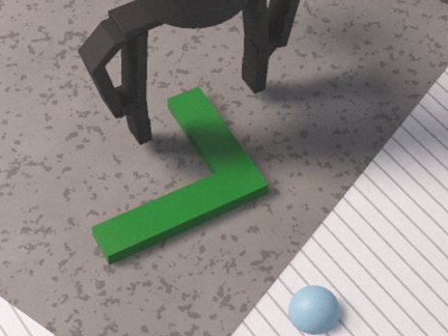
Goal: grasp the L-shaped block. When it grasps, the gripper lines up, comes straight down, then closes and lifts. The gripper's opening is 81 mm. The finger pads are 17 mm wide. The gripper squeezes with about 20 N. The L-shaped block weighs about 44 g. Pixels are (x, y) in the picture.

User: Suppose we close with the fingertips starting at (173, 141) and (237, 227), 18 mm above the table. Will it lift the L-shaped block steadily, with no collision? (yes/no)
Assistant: no
